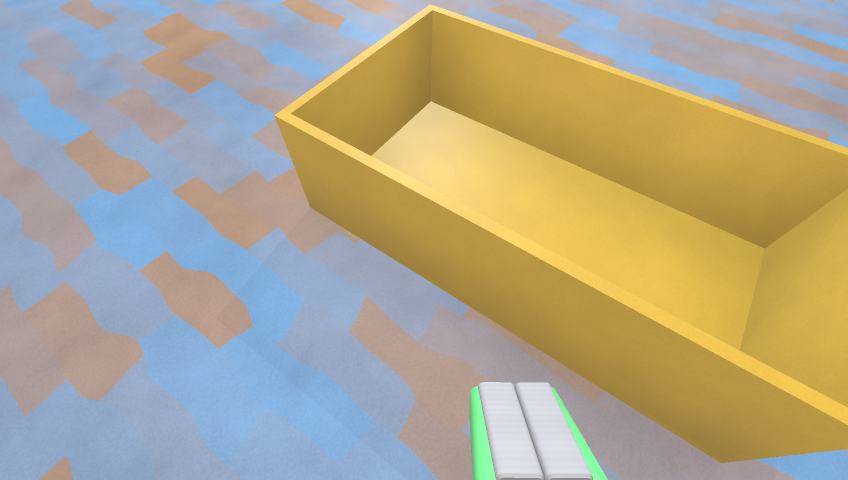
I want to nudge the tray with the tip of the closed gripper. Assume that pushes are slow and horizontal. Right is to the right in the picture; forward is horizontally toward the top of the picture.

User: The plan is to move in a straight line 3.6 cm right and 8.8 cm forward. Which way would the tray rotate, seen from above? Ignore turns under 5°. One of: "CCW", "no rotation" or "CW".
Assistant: CCW
